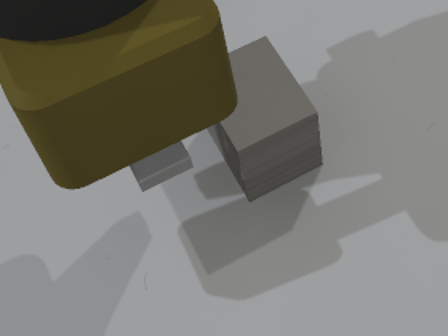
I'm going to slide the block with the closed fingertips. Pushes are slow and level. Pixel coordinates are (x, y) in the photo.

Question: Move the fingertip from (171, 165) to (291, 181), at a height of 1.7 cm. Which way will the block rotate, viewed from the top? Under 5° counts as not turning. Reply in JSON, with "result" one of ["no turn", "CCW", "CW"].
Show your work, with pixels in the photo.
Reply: In the photo, it goes mostly right.
The center of mass is at (257, 118).
The push's line passes below the center of mass.
Pushing right, below the center of mass, turns it counterclockwise.
Answer: {"result": "CCW"}
